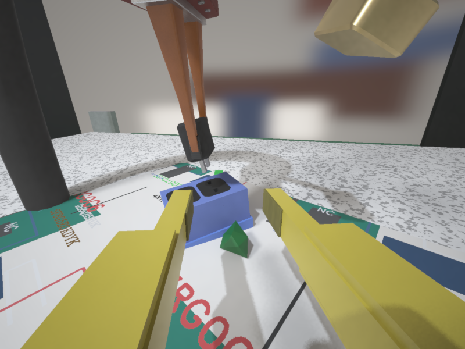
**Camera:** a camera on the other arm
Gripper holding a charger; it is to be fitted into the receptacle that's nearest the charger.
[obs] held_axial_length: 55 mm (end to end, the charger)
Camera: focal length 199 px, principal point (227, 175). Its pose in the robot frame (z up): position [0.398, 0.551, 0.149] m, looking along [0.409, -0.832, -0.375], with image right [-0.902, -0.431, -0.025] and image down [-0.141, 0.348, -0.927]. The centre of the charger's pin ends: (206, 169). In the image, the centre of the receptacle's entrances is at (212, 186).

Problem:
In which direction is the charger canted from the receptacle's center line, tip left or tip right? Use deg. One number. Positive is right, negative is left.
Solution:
6
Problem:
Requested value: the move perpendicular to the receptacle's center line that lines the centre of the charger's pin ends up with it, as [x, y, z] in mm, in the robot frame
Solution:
[-4.1, 0.3, 0.3]
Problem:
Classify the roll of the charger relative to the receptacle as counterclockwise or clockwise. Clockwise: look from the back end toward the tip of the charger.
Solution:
clockwise
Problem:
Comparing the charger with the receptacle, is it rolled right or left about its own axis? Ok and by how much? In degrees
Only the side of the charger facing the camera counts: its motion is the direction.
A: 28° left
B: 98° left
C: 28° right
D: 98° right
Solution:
A
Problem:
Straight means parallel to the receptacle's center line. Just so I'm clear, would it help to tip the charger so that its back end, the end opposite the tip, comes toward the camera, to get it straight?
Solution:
Yes
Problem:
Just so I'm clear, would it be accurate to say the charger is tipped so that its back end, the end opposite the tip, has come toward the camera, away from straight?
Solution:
No
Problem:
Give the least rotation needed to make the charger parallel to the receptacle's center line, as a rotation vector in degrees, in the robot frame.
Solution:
[-2, -9, 1]
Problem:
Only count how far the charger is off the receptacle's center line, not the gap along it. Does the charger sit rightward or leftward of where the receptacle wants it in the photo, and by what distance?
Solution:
Leftward, 3.2 mm
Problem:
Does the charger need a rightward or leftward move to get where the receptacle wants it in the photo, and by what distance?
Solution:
Rightward, 3.2 mm
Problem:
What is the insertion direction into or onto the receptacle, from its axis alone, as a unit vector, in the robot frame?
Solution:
[-0.07, -0.09, -0.99]
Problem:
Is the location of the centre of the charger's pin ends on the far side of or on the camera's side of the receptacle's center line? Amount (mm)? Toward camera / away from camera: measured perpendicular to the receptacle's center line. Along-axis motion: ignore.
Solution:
Unclear from this view: somewhere between 7.0 mm to the camera's side and 4.0 mm to the far side. I'd look again from closer, or from another side.
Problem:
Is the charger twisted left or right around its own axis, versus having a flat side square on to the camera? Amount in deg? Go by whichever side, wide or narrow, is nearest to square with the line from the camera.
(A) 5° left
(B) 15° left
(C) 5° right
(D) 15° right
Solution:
B
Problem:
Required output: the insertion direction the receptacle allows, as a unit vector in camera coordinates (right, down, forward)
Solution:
[0.13, 0.90, 0.41]
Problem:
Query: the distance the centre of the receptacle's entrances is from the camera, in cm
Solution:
23.2 cm
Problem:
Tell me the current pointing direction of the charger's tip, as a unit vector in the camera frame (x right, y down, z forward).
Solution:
[0.25, 0.92, 0.31]
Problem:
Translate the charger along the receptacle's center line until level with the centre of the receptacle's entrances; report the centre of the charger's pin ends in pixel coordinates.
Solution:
(210, 185)
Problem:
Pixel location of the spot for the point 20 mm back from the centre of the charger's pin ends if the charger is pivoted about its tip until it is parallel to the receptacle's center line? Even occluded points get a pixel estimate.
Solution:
(203, 152)
